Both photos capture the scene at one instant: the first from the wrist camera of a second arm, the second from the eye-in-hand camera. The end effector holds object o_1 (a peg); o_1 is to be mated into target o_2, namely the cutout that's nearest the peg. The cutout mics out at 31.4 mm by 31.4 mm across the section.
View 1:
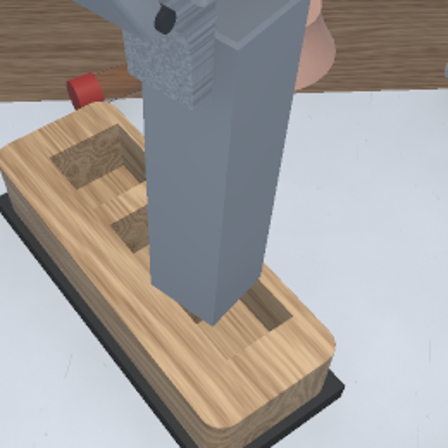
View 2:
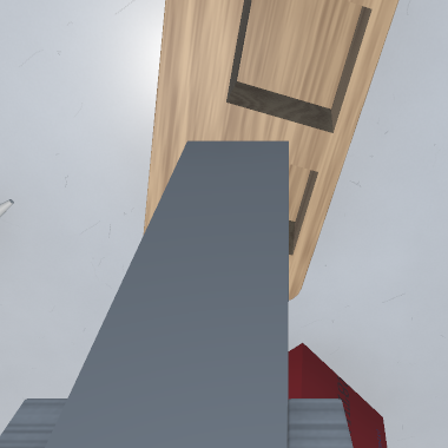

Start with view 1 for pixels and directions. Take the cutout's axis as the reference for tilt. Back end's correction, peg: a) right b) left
b
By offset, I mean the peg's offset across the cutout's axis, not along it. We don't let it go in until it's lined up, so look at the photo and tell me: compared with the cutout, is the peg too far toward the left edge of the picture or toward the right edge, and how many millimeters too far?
Toward the left edge, 11 mm
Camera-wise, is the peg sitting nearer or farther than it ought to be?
farther
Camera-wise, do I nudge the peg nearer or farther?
nearer
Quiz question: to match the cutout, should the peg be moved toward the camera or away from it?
Toward it
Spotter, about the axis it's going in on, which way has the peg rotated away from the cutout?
Counterclockwise
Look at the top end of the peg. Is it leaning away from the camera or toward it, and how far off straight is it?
Away from the camera, 2 degrees
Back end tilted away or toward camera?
away
